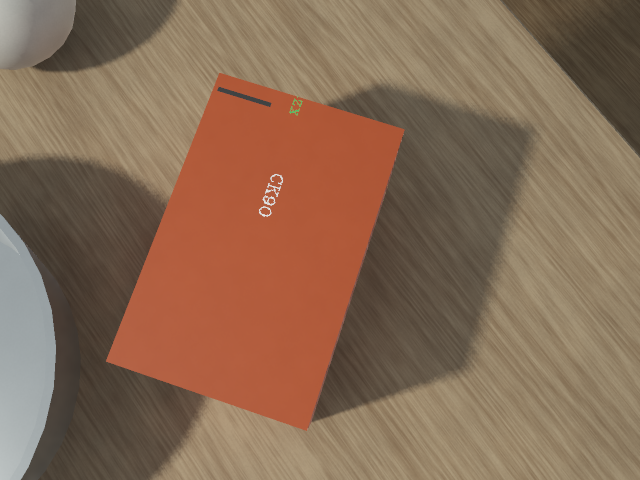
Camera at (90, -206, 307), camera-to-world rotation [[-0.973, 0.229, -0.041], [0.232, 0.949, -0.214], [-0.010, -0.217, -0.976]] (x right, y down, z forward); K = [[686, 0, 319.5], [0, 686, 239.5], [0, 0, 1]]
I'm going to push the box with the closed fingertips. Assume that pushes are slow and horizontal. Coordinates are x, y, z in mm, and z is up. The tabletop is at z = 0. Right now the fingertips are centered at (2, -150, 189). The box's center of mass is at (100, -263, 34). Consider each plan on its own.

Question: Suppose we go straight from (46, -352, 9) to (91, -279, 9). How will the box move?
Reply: It slides along with almost no turn.

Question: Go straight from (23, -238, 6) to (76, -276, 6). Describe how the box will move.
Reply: It slides, and turns counterclockwise by about 30° (seen from above).

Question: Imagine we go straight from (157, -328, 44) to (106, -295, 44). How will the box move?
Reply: It slides, and turns clockwise by about 15° (seen from above).

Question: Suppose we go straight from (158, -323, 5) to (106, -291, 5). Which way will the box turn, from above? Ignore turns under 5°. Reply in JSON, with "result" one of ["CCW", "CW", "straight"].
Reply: {"result": "CW"}

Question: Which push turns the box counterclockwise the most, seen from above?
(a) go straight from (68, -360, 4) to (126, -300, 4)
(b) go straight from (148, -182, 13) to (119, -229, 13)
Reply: (a)

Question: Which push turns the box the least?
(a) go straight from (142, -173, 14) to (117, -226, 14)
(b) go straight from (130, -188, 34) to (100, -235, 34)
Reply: (a)
